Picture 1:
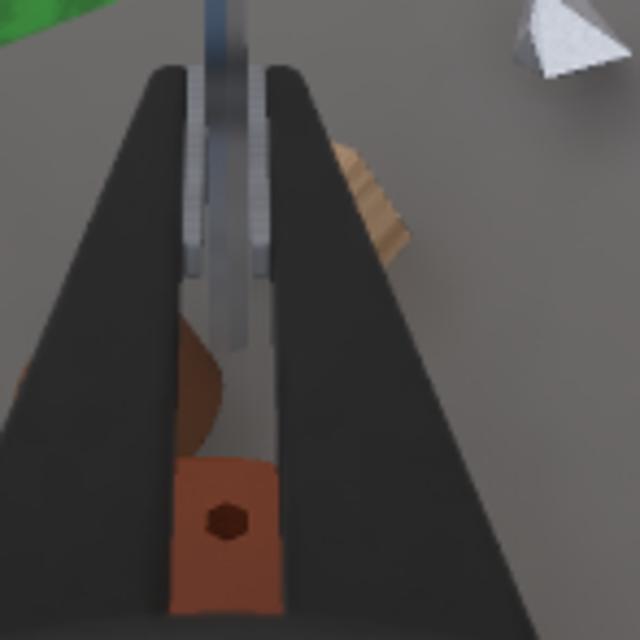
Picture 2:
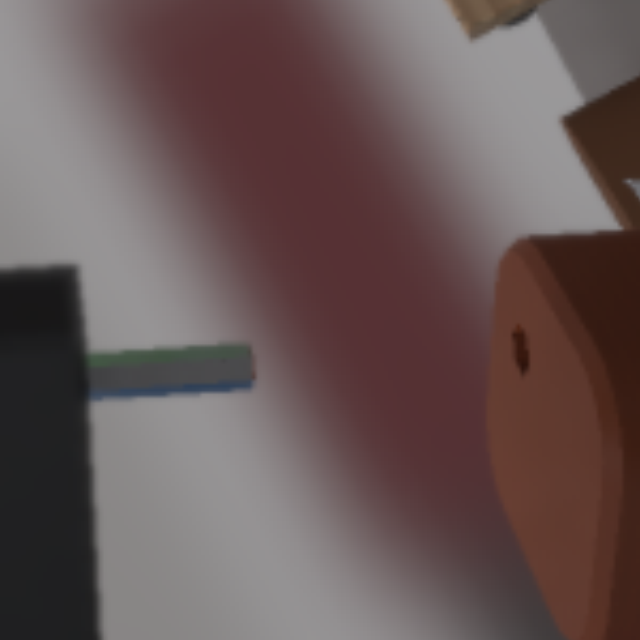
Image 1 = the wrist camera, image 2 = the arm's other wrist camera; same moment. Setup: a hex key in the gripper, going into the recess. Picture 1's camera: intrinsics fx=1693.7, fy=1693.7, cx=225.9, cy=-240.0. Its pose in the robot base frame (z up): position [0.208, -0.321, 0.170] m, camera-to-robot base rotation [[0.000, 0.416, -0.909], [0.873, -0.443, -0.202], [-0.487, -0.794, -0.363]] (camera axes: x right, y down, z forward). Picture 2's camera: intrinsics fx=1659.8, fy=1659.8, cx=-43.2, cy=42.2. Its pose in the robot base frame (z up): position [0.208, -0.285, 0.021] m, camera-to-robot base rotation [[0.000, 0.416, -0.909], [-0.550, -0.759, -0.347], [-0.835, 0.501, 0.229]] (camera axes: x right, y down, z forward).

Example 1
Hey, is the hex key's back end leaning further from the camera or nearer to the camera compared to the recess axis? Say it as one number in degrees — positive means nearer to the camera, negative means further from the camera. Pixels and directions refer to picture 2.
0
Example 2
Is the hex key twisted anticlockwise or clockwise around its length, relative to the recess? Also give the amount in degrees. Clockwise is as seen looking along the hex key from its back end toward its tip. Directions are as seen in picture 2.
Hard to tell from this view: probably between 13 degrees clockwise and 15 degrees anticlockwise. I'd look again from closer, or from another side.
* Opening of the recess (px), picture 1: [227, 521]
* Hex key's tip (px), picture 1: [228, 340]
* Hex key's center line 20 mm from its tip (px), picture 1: [227, 194]
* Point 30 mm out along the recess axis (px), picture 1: [227, 323]
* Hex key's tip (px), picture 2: [252, 366]
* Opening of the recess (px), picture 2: [520, 349]
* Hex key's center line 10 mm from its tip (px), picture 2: [155, 372]
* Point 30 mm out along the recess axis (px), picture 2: [229, 367]
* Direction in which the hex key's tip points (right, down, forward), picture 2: [1.00, -0.07, -0.03]
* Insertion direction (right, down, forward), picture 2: [1.00, -0.07, -0.03]
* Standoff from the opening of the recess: 28 mm
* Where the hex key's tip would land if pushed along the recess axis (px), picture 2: [521, 349]
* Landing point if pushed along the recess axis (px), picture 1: [228, 523]
